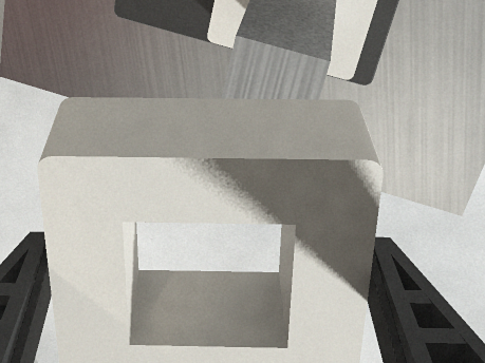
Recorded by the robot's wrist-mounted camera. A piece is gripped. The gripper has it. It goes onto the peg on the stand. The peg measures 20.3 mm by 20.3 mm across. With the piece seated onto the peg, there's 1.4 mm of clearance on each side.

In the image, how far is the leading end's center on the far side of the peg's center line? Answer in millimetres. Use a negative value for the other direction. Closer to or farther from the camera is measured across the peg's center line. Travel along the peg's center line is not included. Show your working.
Leading end at (208, 216), peg at (271, 88)
Gap along the axis ≈ 42.0 mm
Pushed straight on, it lands at (250, 81)
Its miss has a component of 0.5 px towards the camera
Scale that way ≈ 3.97 px/mm
Offset = 0.5 / 3.97 = 0.1 mm
Answer: -0.1
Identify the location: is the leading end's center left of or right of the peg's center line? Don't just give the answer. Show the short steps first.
Leading end at (208, 216), peg at (271, 88)
Gap along the axis ≈ 42.0 mm
Pushed straight on, it lands at (250, 81)
Its miss has a component of 22.6 px left
Scale that way ≈ 4.69 px/mm
Offset = 22.6 / 4.69 = 4.8 mm
Answer: left
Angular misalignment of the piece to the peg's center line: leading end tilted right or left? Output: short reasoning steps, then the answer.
Leading end at (208, 216)
10 mm back along its center line: (208, 266)
If it were straight, that would be at (194, 264)
The difference has a component of 14.7 px right
At about 6.97 px/mm, that's 14.7 / 6.97 = 2.1 mm
Its back end leans asin(2.1 / 10) = 12° that way, so its leading end points left
Answer: left
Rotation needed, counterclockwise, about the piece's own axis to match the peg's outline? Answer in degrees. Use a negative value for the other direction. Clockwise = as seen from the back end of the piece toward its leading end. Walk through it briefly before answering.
Across its leading end, its midline runs from (69, 214) to (349, 218)
Matched to the peg, that would run from (69, 194) to (345, 237)
So it's rolled about 10° counterclockwise
Answer: -10
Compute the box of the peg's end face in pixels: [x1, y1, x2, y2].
[217, 35, 330, 139]
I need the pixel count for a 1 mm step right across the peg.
4.7
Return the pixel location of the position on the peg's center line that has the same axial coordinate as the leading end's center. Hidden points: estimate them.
(237, 226)
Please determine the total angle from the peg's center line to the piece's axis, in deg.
12
